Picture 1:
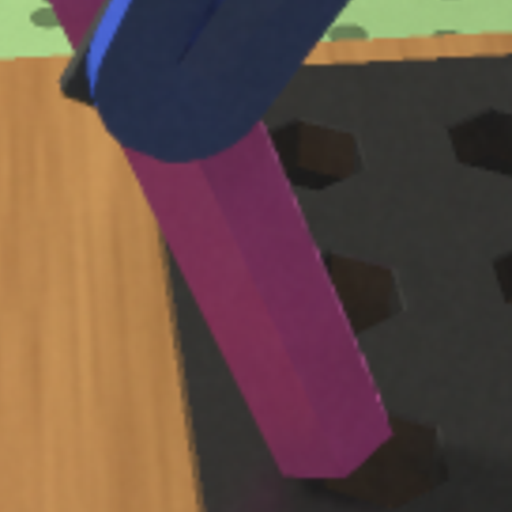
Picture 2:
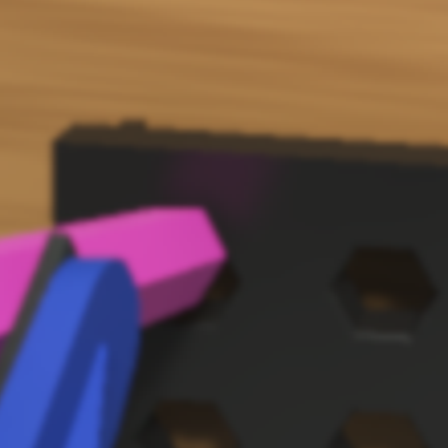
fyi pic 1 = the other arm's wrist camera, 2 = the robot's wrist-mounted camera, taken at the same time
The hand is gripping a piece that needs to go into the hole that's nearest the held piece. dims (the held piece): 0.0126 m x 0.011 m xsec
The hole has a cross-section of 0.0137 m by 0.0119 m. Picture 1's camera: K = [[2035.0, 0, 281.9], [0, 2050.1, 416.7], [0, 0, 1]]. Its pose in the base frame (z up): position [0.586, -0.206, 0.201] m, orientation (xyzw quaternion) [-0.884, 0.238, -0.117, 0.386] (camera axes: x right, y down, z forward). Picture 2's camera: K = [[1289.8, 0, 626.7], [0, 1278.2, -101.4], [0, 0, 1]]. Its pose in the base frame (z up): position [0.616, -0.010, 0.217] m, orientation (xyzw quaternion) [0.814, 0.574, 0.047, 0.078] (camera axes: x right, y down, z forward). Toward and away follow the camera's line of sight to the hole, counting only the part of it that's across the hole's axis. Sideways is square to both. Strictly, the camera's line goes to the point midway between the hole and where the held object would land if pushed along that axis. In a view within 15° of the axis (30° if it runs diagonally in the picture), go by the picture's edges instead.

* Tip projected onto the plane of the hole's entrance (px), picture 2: (184, 245)
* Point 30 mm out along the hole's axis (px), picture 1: (402, 200)
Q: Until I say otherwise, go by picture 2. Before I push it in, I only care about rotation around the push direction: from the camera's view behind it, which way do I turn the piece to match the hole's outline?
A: Clockwise
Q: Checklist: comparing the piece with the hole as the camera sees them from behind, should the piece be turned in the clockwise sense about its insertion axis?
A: Yes
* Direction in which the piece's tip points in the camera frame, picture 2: [0.00, 0.17, 0.99]
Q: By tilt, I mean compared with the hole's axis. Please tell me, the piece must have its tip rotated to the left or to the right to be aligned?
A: To the left.
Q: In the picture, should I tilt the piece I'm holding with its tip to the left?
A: Yes
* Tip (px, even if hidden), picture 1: (333, 438)
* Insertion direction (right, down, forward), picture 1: [-0.02, 0.74, 0.68]
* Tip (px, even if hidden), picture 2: (175, 255)
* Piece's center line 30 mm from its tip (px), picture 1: (225, 204)
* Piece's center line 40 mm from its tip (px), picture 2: (28, 299)
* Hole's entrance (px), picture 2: (186, 280)
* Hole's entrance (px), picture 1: (382, 455)
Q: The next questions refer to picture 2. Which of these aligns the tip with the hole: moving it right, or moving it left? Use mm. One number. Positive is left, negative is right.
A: -2.9
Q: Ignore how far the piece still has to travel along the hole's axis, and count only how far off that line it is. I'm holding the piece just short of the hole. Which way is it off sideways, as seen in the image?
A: Left.
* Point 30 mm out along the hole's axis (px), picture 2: (84, 417)
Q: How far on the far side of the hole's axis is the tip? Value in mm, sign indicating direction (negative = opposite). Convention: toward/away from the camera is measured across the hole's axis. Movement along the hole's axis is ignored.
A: -3.9
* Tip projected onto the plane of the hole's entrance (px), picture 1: (332, 460)
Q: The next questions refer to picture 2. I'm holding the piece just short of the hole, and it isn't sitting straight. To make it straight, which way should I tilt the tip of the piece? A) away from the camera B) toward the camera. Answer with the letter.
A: B
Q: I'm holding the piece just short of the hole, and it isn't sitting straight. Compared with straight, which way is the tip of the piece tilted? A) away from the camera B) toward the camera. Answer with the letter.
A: A
